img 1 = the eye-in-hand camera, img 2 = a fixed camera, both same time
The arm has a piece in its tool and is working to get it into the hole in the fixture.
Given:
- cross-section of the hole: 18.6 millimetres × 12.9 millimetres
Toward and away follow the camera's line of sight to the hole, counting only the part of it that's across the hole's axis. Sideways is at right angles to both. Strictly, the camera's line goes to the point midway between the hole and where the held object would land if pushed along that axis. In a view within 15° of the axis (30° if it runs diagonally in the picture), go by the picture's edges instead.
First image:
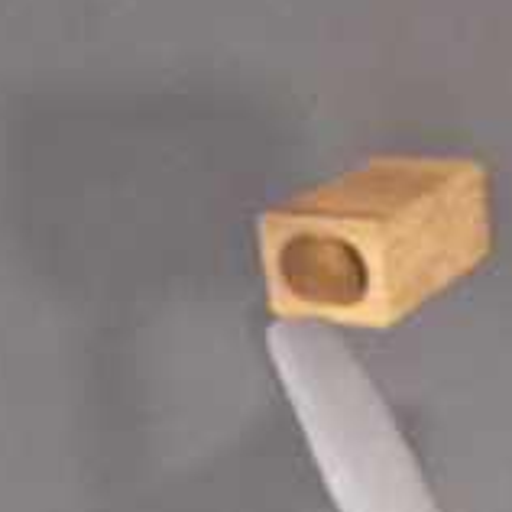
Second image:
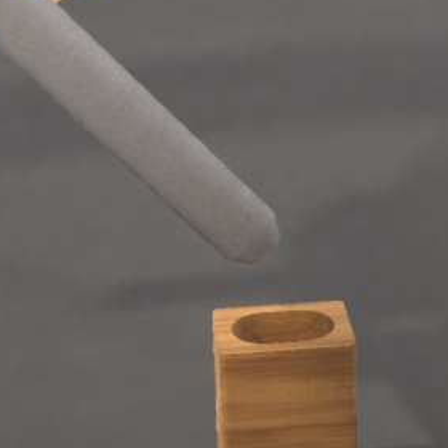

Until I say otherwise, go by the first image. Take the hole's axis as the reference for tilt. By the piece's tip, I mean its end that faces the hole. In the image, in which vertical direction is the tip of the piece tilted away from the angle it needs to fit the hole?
Up
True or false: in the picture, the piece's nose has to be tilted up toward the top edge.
False
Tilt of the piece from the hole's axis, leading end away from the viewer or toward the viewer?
away
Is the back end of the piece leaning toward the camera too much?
Yes
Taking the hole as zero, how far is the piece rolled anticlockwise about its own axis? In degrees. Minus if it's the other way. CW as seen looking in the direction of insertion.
-5.3
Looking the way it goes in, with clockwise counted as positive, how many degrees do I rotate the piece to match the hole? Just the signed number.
-5.3
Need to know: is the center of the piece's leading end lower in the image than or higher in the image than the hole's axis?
lower
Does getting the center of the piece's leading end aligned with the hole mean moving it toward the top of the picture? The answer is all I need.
yes
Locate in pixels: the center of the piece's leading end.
x=300, y=327
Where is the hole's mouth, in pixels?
x=323, y=270
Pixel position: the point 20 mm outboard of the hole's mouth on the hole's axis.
x=259, y=310
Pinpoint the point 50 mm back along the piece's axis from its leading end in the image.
x=362, y=453
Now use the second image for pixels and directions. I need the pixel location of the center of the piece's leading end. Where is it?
x=264, y=250
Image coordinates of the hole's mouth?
x=282, y=326
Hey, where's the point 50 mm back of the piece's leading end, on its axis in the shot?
x=61, y=58
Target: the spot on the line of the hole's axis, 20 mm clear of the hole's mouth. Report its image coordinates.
x=280, y=224
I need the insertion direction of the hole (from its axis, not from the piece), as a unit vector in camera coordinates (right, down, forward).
[0.00, 0.92, 0.38]
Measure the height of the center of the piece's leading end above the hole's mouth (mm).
13 mm
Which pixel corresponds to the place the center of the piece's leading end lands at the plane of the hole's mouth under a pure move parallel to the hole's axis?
x=266, y=314
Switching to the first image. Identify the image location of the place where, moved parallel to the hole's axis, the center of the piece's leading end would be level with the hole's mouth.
x=339, y=301
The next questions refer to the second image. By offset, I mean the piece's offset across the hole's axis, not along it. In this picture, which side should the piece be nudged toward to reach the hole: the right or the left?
It should be nudged toward the right.
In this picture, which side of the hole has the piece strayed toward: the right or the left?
It has strayed toward the left.
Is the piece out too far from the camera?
Yes
